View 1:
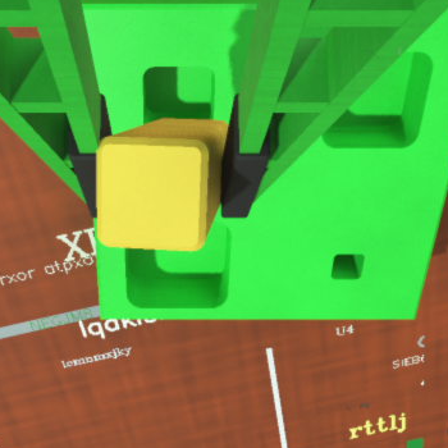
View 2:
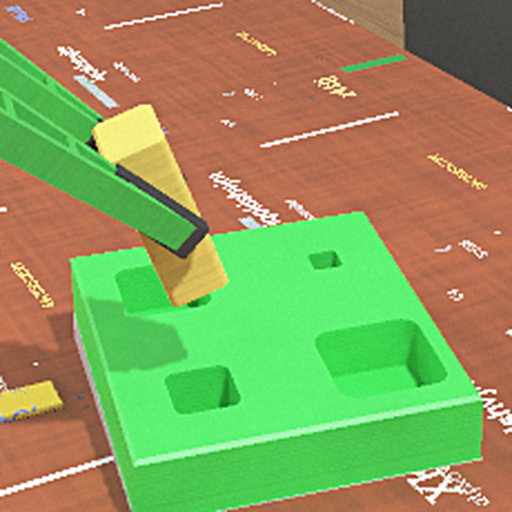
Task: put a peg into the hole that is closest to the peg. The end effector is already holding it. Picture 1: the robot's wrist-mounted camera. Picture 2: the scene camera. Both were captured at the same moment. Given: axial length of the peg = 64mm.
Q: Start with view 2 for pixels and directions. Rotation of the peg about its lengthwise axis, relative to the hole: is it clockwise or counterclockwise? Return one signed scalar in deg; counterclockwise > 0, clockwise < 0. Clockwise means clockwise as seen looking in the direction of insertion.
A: 0
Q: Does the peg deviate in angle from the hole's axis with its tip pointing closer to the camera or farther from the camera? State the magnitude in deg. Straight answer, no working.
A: 12° farther
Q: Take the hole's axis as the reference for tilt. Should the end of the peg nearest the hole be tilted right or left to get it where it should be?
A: left
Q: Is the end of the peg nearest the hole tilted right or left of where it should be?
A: right
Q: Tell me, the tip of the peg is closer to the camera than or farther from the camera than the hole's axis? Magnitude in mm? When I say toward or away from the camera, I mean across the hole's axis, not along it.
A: 2.6 mm farther
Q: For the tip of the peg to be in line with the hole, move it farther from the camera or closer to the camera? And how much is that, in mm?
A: 2.6 mm closer
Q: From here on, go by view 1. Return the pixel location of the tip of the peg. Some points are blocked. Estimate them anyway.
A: (191, 156)
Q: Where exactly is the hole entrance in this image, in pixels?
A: (178, 102)
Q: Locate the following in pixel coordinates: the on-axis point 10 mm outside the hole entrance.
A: (179, 114)
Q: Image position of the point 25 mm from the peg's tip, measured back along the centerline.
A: (179, 168)
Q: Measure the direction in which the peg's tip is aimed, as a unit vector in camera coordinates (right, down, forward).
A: [0.14, -0.27, 0.95]
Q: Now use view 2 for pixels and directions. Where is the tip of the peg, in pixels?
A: (195, 278)
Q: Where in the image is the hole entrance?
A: (202, 389)
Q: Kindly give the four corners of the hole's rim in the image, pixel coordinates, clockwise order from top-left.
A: (162, 375), (226, 363), (243, 403), (177, 416)
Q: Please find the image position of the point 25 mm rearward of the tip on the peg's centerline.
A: (169, 223)
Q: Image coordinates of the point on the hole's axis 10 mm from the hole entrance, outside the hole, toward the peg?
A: (201, 363)
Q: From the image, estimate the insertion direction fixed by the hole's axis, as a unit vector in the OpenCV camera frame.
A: [0.03, 0.92, 0.38]
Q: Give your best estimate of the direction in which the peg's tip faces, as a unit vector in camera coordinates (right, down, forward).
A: [0.30, 0.78, 0.55]
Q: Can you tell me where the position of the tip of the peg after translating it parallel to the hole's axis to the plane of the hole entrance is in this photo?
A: (199, 384)
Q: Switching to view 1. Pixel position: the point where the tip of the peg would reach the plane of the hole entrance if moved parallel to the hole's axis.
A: (188, 101)
